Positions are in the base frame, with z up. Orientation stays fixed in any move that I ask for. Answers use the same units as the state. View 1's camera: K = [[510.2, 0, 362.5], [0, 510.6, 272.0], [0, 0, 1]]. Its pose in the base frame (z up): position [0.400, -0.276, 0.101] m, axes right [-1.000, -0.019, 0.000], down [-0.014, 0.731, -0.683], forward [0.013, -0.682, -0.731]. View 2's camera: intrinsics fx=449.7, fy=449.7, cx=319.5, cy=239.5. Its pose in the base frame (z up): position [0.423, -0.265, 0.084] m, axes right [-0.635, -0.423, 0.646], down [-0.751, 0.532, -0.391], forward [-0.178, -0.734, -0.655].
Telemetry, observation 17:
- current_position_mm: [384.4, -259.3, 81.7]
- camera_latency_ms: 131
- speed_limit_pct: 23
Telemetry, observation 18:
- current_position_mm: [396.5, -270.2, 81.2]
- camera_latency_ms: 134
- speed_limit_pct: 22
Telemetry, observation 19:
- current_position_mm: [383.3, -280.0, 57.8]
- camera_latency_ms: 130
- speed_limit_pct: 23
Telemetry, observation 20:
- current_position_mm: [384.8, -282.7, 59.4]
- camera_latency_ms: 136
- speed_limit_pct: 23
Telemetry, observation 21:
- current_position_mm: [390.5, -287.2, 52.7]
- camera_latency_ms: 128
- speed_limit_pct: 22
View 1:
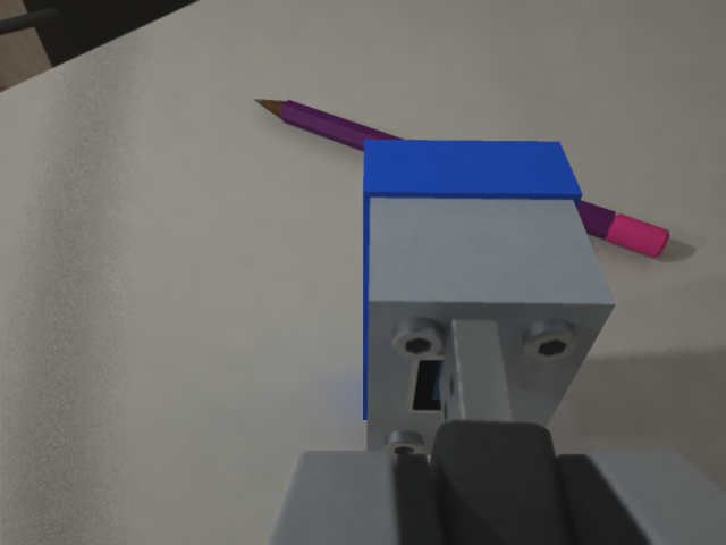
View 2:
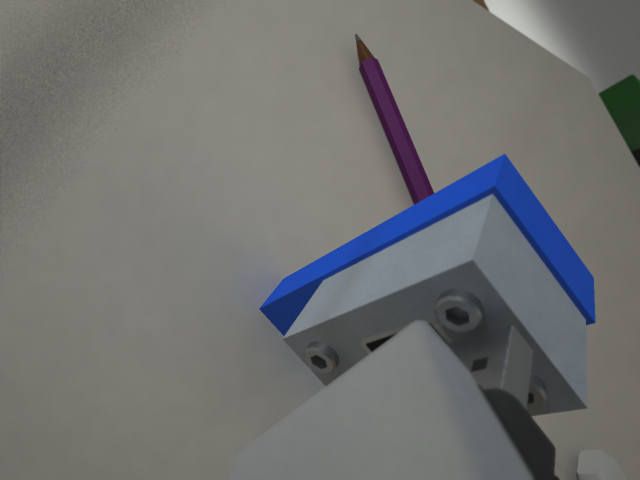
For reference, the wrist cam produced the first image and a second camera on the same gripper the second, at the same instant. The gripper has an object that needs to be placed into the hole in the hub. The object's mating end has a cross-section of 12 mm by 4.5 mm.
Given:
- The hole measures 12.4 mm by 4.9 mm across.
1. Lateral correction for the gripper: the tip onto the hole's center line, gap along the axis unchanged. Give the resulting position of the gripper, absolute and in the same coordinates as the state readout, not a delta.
[392.5, -287.2, 41.3]
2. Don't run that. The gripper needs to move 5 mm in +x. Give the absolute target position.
[395.5, -287.2, 52.7]
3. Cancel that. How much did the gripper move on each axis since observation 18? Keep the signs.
[-6.0, -17.0, -28.5]
